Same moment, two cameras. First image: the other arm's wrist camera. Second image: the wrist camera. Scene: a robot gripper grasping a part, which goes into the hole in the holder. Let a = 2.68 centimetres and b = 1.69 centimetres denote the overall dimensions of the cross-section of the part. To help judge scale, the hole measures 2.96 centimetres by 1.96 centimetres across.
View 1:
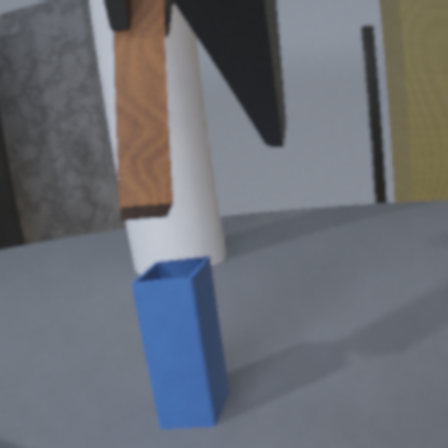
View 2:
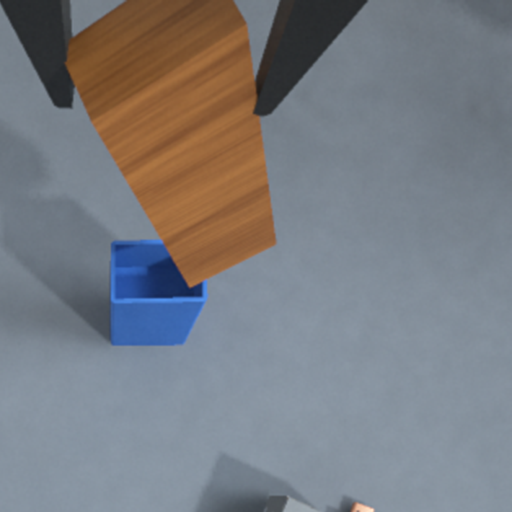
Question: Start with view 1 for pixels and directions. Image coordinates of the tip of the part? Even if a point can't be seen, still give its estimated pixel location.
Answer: (145, 212)
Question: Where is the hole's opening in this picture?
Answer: (172, 268)
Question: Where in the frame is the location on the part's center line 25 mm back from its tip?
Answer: (141, 142)
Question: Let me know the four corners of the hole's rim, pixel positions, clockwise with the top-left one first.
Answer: (135, 282), (157, 261), (206, 256), (189, 276)
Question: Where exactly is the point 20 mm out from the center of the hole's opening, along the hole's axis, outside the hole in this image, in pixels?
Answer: (164, 216)
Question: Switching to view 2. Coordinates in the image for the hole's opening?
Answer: (158, 270)
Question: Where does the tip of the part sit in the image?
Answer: (220, 242)
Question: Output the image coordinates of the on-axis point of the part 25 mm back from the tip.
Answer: (206, 204)
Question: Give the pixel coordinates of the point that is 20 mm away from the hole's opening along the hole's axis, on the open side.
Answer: (163, 246)
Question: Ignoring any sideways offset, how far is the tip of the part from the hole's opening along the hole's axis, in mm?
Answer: 24 mm
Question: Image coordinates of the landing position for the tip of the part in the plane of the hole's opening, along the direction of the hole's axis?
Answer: (206, 273)
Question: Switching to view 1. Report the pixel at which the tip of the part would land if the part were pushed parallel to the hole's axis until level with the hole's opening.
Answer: (156, 281)
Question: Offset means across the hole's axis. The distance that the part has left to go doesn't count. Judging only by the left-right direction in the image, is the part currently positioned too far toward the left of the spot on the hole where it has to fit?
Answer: Yes
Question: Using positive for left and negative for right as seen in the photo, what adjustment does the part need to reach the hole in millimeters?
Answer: -6 mm
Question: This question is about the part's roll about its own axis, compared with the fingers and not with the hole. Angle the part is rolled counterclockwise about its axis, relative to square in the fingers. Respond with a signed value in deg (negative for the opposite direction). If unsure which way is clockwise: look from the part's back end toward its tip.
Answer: +27
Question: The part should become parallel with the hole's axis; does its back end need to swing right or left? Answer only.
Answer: Left
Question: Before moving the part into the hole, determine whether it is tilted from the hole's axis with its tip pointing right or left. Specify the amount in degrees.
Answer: 5° left
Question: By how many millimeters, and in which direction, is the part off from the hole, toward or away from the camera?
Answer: 15 mm toward the camera
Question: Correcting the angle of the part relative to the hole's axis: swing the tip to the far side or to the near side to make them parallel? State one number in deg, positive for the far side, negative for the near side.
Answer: +18
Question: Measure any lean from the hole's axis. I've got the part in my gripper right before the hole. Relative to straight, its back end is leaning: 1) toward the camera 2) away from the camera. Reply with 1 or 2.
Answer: 2
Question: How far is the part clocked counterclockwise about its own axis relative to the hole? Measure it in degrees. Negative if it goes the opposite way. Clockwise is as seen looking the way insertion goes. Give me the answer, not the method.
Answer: +21
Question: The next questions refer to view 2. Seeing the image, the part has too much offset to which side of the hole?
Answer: The right
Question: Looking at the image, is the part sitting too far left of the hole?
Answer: No
